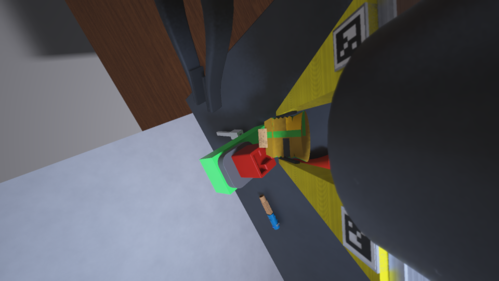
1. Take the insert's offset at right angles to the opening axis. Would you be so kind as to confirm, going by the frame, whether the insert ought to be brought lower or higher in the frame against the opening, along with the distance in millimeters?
Lower, 23.0 mm
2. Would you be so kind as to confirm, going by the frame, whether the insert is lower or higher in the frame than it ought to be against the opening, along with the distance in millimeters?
Higher, 23.0 mm
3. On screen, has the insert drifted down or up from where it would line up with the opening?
Up
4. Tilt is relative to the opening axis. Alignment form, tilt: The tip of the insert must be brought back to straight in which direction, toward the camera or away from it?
The tip must be brought back 4° away from the camera.
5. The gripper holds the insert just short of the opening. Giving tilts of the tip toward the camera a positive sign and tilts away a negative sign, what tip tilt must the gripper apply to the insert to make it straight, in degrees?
-4°
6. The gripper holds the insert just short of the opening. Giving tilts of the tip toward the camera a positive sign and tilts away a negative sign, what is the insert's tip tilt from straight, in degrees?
+4°
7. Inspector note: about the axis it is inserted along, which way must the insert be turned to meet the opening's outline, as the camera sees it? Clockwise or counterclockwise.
counterclockwise
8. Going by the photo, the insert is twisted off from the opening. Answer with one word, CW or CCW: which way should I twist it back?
CCW
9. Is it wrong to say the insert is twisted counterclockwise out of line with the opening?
Yes
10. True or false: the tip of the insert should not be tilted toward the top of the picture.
True
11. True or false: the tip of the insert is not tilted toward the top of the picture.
False
